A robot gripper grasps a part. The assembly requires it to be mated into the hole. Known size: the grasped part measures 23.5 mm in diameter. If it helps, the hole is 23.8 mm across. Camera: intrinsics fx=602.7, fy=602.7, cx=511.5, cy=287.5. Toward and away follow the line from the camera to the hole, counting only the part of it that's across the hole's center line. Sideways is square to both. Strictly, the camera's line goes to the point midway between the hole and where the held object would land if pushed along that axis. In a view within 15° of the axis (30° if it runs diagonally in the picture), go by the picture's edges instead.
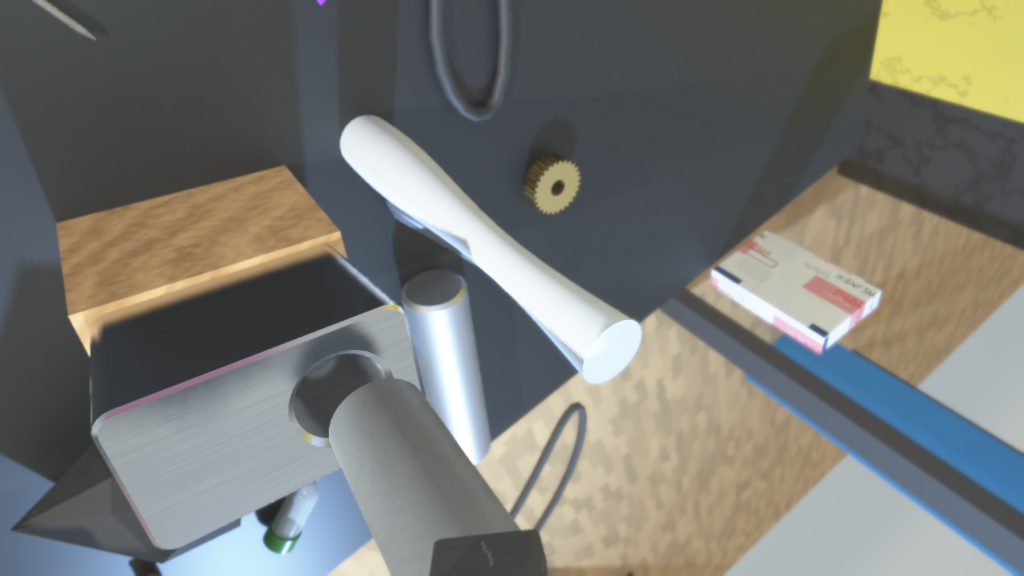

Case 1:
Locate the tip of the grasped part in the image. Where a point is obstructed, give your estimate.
(376, 416)

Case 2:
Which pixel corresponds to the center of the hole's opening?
(344, 399)

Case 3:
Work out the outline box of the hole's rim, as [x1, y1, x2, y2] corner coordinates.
[295, 356, 388, 441]

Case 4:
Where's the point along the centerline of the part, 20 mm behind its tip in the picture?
(408, 471)

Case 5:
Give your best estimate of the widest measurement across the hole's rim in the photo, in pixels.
100

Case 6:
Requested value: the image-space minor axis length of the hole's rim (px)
77

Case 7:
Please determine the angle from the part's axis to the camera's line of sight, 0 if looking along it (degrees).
41

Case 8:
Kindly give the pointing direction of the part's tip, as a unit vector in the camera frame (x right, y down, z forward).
[-0.50, -0.41, 0.76]

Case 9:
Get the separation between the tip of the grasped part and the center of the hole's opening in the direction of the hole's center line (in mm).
12.4

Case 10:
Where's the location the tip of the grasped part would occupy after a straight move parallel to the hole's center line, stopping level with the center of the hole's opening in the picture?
(358, 392)

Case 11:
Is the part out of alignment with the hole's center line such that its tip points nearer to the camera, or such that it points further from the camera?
nearer

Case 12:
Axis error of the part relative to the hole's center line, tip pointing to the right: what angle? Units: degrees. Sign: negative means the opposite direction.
4

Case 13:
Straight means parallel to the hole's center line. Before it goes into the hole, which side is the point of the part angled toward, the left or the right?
It's angled toward the right.
